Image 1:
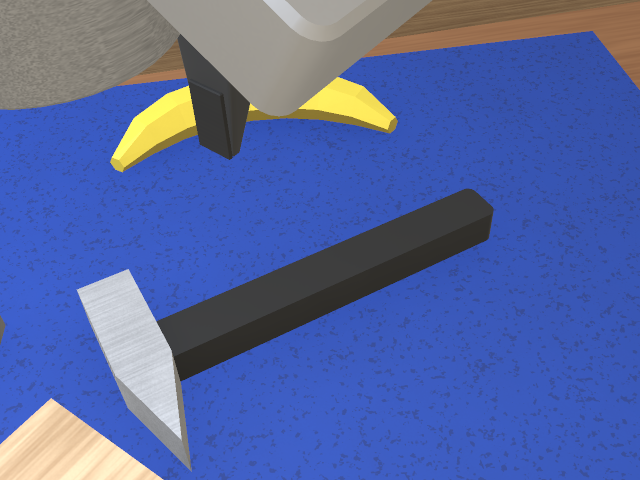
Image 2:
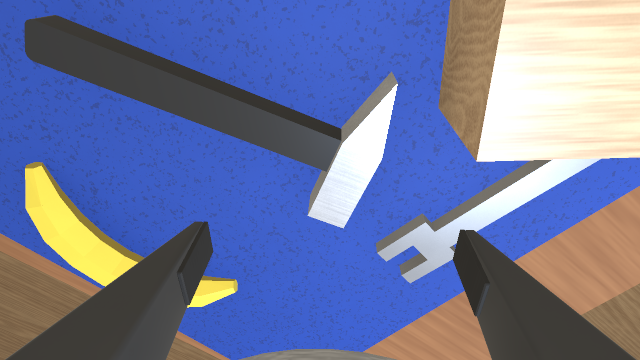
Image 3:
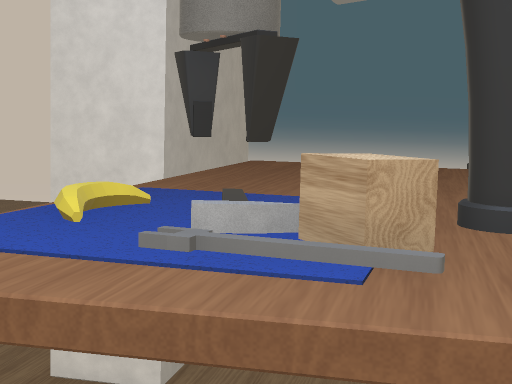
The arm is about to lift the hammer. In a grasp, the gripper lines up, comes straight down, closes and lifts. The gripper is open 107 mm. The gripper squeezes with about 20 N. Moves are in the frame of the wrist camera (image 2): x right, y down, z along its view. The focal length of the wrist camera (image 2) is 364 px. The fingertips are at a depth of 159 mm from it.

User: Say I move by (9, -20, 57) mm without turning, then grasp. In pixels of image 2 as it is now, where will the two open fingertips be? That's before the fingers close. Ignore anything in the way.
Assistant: (254, 187) and (434, 192)

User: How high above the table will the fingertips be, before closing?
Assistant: 13 mm

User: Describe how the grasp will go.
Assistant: It's held firmly, and lifts cleanly.

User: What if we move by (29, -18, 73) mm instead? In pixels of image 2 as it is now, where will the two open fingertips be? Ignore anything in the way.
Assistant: (290, 191) and (459, 196)

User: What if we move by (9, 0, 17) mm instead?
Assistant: (239, 232) and (460, 239)

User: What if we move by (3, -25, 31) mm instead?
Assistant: (234, 180) and (439, 185)

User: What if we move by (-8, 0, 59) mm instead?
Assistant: (226, 221) and (404, 226)
